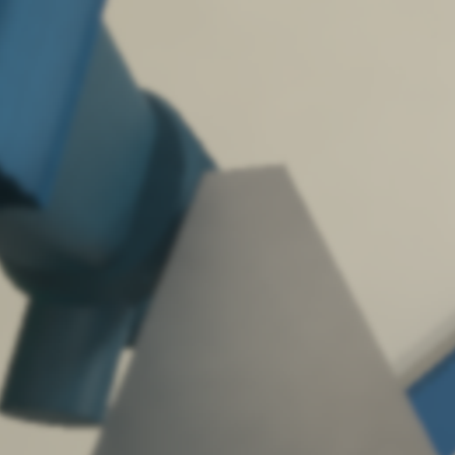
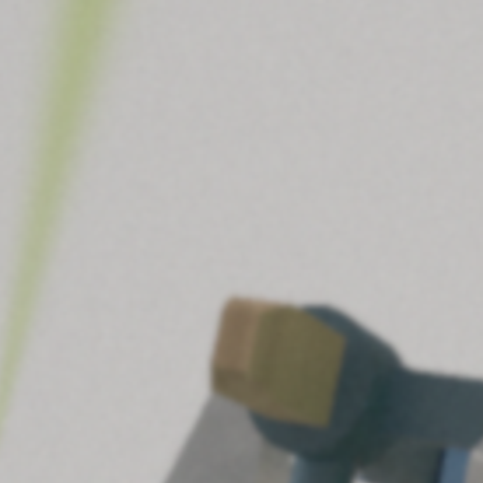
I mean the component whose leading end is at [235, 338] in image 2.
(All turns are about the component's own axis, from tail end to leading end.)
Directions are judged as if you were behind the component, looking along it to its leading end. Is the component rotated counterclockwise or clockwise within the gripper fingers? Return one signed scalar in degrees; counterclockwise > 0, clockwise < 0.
-11

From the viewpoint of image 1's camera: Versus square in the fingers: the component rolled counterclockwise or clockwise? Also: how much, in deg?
Clockwise, 11°

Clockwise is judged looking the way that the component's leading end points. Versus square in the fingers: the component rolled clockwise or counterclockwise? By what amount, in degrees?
Clockwise, 11°

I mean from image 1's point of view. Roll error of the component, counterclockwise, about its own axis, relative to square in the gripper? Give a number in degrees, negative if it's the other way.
-11
